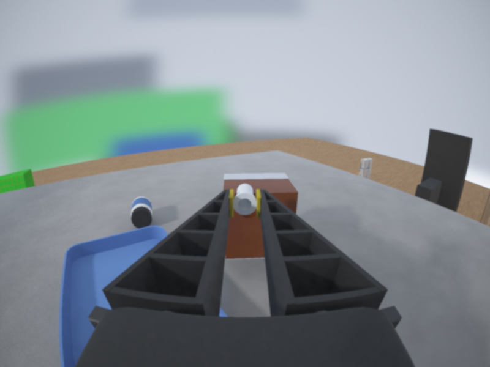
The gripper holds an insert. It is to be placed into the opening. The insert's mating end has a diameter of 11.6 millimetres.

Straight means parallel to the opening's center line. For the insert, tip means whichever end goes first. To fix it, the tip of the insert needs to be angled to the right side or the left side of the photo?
It needs to be angled to the left side.
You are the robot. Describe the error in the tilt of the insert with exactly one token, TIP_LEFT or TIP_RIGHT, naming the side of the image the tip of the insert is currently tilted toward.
TIP_RIGHT
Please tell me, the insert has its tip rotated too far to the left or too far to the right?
Too far to the right.
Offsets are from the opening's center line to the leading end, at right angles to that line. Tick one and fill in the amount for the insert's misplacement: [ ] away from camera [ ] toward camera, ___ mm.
Toward camera, 16.6 mm
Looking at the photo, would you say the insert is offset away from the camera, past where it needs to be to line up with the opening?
No
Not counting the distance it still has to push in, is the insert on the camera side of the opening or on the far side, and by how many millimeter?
On the camera side, 16.6 mm.
